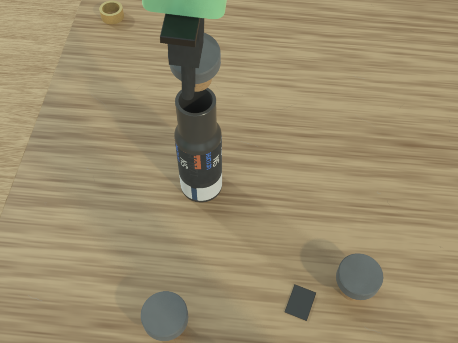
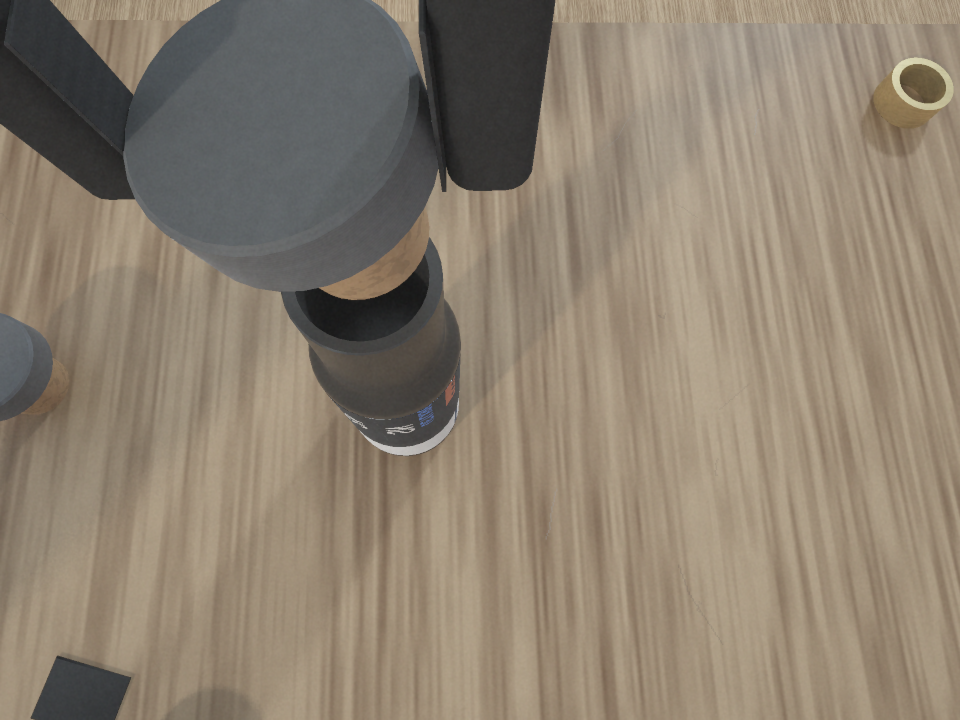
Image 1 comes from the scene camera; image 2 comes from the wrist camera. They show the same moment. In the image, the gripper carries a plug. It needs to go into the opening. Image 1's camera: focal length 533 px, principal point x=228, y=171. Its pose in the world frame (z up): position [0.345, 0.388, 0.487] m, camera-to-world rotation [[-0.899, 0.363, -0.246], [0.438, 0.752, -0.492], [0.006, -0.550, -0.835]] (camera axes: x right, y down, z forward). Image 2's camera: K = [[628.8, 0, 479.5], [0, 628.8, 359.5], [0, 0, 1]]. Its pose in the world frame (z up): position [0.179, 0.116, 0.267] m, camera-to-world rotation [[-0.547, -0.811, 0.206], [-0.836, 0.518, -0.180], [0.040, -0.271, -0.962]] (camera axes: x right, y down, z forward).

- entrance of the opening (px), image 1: x=195, y=99
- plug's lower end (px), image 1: x=196, y=78
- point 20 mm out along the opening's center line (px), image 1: x=194, y=84
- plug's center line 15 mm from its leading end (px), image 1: x=195, y=68
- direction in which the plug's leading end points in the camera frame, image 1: [0.00, 0.37, 0.93]
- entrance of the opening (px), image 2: x=361, y=277
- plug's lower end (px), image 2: x=363, y=235
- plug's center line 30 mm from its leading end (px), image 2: x=288, y=139
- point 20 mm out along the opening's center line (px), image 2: x=347, y=235
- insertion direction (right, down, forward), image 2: [-0.04, 0.27, 0.96]
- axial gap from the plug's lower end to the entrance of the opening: 23.1 mm
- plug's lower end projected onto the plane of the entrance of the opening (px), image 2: x=377, y=284
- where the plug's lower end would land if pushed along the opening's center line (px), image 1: x=198, y=97
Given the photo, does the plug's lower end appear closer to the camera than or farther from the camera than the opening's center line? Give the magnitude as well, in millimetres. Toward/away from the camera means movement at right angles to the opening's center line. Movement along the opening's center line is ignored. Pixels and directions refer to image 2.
closer, 2.8 mm
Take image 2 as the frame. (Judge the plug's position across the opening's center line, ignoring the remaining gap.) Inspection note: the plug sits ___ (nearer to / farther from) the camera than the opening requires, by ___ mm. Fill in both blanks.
Nearer to, 2.8 mm
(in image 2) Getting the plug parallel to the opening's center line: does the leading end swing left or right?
left
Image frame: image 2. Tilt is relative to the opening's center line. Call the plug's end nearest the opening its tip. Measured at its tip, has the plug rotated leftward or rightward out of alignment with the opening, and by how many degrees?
Rightward, 11°
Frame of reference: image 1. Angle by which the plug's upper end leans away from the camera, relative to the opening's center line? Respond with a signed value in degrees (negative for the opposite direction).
-12
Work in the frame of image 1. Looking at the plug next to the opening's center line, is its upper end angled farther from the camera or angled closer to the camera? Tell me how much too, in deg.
closer, 12 degrees
